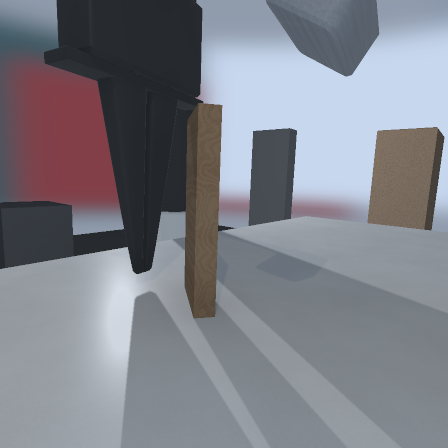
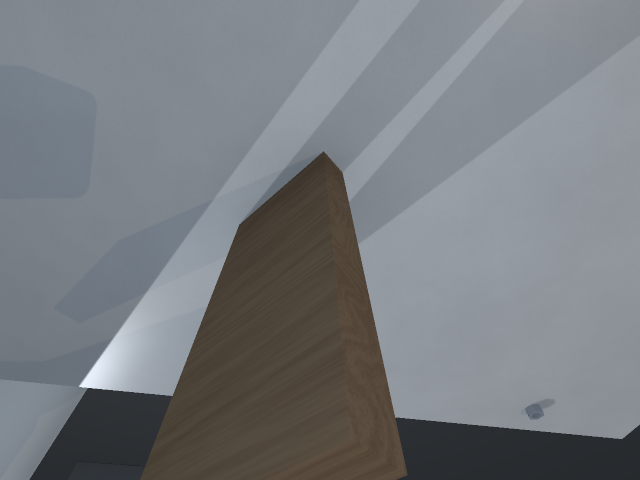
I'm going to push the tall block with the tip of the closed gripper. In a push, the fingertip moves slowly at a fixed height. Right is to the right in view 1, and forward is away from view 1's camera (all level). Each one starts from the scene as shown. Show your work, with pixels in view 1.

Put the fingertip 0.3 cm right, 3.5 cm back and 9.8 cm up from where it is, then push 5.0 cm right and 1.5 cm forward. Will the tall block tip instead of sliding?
Center of mass: (200, 210)
Path: (131, 120) to (222, 127)
The push is 10.8 cm up, and the edge of the base is 0.6 cm past the center of mass.
Tipping takes table friction over about 0.1, and most tables have more.
Answer: Yes.

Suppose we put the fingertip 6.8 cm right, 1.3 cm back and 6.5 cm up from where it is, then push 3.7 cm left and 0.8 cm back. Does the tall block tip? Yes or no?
Center of mass: (200, 210)
Path: (242, 183) to (182, 181)
The push is 7.5 cm up, and the edge of the base is 0.7 cm past the center of mass.
Tipping takes table friction over about 0.1, and most tables have more.
Answer: Yes
